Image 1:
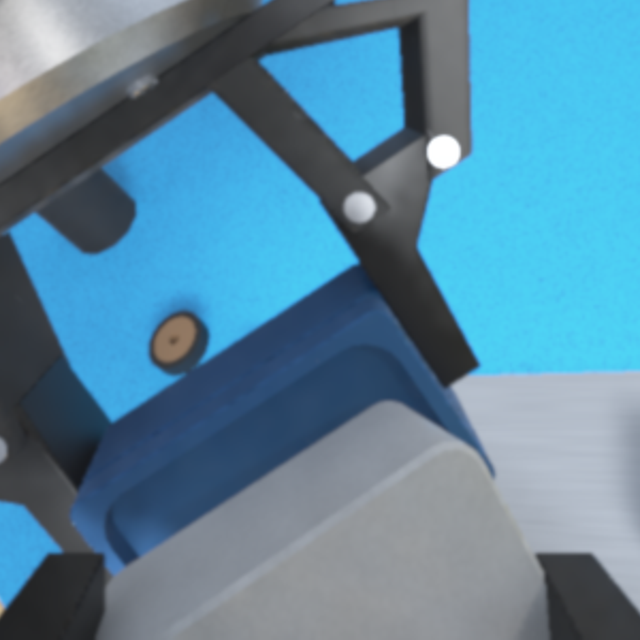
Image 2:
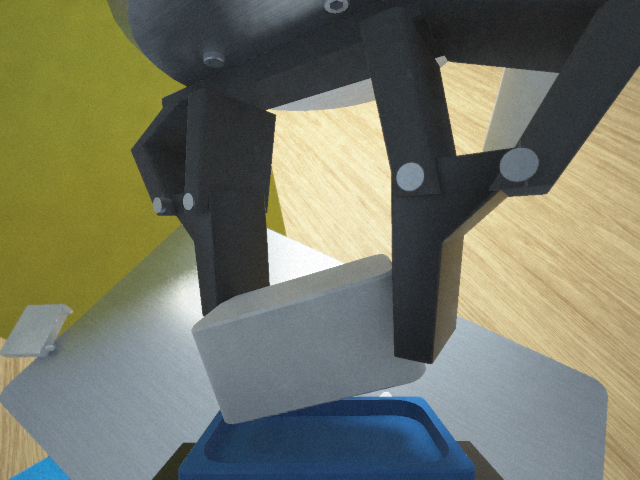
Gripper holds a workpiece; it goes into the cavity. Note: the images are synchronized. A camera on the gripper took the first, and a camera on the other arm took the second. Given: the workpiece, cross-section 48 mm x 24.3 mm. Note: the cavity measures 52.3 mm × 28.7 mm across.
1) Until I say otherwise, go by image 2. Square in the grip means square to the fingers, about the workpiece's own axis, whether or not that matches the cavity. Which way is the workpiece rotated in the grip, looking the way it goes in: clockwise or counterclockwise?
counterclockwise
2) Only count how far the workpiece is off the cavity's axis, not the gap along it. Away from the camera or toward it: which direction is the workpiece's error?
Away from the camera.
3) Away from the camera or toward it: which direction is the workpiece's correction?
Toward the camera.
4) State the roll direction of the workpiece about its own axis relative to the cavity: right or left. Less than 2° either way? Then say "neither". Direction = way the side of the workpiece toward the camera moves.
Left
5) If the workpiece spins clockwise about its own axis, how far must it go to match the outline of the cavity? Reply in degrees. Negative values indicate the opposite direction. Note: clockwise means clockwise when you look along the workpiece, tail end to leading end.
-7
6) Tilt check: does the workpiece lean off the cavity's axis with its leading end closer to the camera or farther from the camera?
Farther
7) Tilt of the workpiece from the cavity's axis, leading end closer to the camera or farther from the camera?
Farther
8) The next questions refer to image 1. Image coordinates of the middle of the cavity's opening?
[284, 496]
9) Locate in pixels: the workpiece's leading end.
[295, 564]
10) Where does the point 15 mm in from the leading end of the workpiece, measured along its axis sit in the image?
[318, 621]
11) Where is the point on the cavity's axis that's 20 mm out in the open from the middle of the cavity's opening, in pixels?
[285, 604]
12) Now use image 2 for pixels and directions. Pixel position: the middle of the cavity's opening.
[325, 425]
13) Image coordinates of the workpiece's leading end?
[325, 375]
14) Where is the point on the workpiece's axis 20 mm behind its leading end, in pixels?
[300, 301]
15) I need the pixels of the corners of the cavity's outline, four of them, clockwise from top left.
[233, 400], [416, 399], [460, 462], [192, 463]
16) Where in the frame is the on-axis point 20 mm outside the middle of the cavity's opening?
[324, 340]
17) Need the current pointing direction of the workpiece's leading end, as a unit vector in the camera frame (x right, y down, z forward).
[0.31, 0.95, 0.09]
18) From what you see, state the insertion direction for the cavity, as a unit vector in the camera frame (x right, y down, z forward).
[0.01, 1.00, -0.07]
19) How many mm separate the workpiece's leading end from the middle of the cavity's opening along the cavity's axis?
10.8 mm
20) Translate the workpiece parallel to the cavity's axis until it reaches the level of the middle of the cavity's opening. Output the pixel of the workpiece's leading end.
[325, 420]
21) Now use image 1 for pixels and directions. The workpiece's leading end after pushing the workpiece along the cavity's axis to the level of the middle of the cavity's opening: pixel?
[293, 510]
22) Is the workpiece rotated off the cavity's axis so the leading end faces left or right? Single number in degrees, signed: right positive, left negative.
-9
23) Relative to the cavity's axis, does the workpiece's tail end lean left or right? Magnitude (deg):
Right, 9°
